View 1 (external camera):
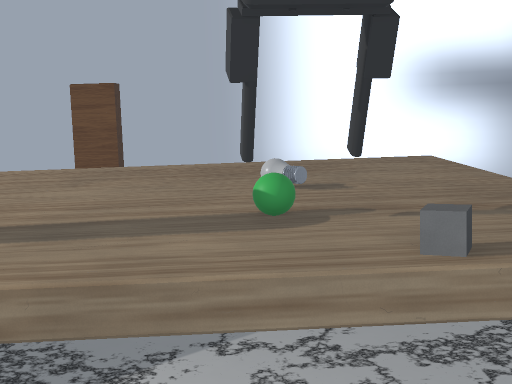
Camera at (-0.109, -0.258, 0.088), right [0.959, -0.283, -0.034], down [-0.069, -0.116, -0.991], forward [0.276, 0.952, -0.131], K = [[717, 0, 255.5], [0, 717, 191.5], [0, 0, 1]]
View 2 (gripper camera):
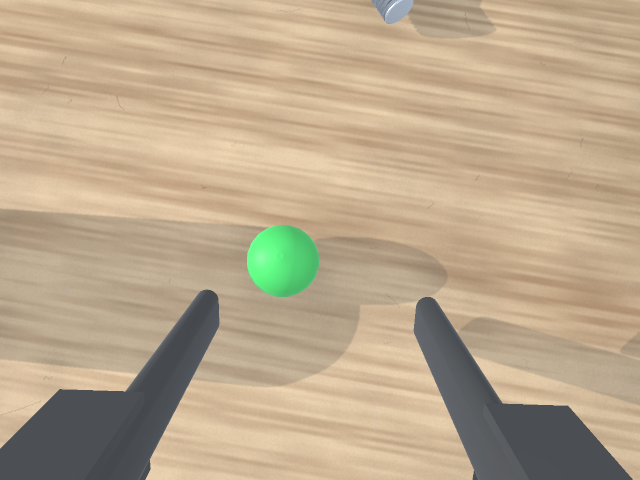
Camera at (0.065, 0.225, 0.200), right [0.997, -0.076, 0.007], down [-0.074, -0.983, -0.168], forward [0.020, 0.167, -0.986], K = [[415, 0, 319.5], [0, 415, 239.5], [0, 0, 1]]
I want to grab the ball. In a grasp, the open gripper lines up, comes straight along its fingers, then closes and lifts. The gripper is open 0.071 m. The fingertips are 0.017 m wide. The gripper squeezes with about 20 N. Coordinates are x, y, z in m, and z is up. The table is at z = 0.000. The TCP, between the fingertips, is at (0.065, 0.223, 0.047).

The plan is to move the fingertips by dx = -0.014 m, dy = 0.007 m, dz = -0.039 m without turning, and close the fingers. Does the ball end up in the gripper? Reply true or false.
false

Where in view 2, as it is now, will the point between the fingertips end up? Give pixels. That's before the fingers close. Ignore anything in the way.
(285, 301)

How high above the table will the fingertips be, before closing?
0.008 m
